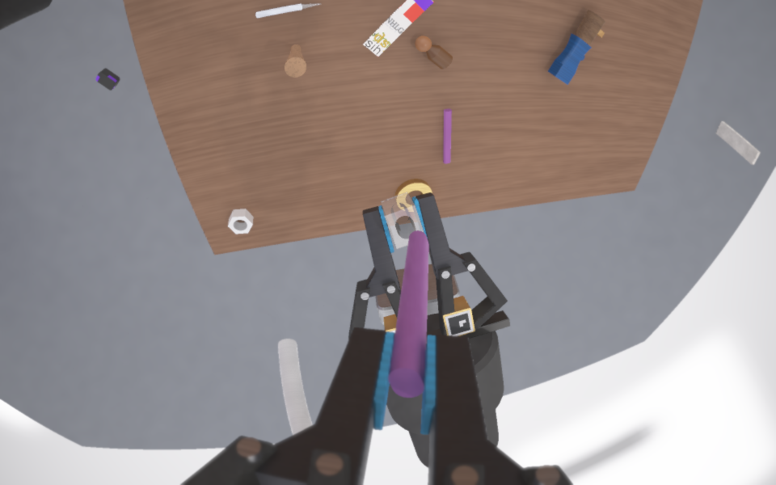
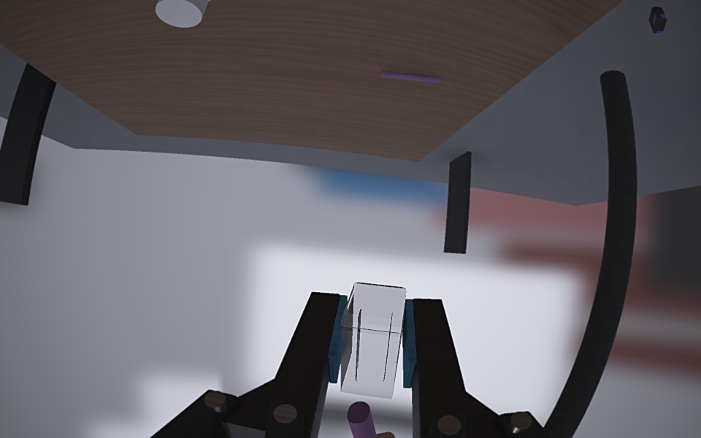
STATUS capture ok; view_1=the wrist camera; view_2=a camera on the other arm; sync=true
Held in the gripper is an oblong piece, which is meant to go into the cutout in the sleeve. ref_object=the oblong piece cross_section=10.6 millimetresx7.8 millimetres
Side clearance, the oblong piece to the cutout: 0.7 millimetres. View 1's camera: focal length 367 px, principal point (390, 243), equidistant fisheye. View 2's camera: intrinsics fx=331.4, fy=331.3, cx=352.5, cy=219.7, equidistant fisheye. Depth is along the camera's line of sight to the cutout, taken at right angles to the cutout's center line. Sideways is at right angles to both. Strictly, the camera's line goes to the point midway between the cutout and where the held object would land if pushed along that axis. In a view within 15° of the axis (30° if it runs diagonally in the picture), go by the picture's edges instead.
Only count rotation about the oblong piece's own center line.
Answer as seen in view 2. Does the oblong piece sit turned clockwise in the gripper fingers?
Yes
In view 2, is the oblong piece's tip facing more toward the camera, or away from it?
Toward
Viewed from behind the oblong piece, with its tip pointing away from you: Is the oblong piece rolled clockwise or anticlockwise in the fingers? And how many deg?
Anticlockwise, 22°
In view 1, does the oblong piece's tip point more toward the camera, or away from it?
Away
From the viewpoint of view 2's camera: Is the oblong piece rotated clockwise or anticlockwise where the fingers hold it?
Clockwise
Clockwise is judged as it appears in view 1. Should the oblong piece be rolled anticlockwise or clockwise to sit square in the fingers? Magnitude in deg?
Clockwise, 22°
